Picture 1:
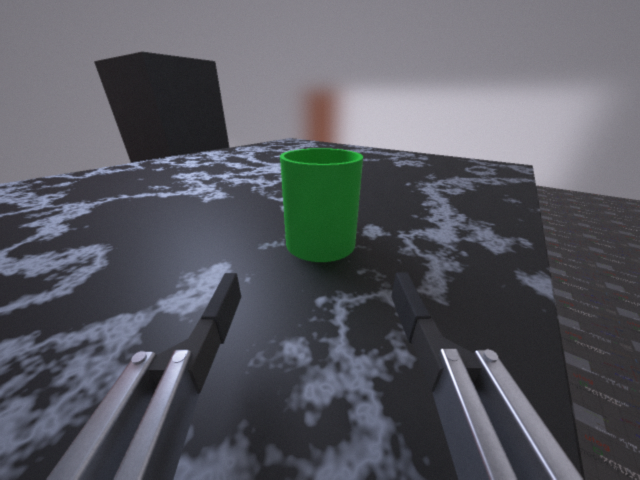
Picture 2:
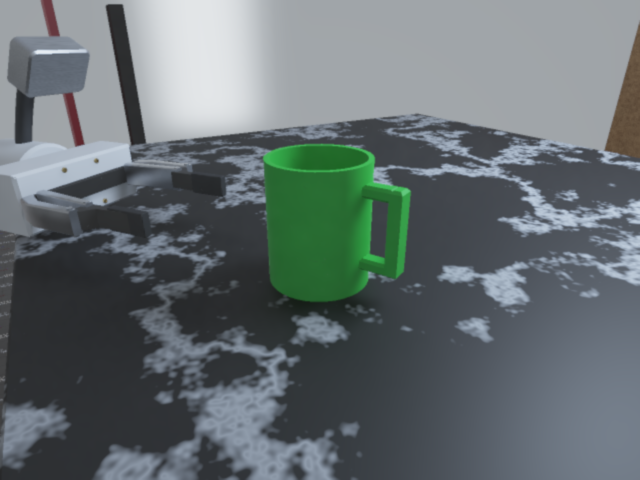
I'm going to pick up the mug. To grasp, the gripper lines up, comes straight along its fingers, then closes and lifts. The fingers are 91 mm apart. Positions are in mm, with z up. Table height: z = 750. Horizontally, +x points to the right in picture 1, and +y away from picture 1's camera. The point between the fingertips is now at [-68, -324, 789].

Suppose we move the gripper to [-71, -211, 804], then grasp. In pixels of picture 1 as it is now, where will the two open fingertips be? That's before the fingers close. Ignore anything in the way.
[267, 196] and [362, 196]

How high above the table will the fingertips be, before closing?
54 mm

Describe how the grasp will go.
It's held firmly, and lifts cleanly.
